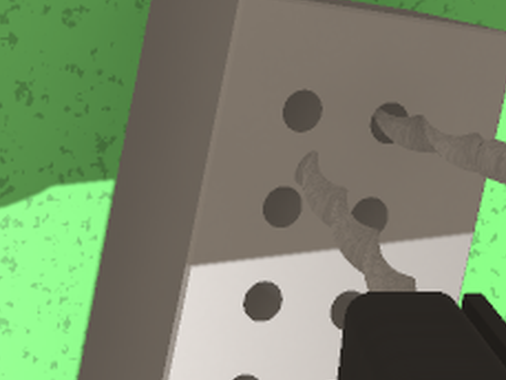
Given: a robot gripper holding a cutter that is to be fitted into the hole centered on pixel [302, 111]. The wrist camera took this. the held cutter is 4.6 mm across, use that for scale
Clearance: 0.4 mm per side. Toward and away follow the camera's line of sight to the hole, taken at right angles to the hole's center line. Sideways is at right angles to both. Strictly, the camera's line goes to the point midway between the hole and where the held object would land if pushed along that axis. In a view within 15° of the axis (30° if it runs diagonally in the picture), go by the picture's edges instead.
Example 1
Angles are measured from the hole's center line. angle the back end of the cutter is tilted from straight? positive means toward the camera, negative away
+8°
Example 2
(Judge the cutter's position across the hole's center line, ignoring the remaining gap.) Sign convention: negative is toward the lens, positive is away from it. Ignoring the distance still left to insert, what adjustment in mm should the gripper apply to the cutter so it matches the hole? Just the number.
2.7
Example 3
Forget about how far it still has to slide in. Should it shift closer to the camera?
No
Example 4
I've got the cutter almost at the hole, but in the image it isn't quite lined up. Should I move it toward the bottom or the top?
top
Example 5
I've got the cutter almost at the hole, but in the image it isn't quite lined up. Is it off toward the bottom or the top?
bottom
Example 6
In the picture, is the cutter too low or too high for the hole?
It's too low in the picture.
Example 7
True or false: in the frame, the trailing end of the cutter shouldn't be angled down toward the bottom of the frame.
True
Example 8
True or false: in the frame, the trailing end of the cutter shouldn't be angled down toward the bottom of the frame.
True
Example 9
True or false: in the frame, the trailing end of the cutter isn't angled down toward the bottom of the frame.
False
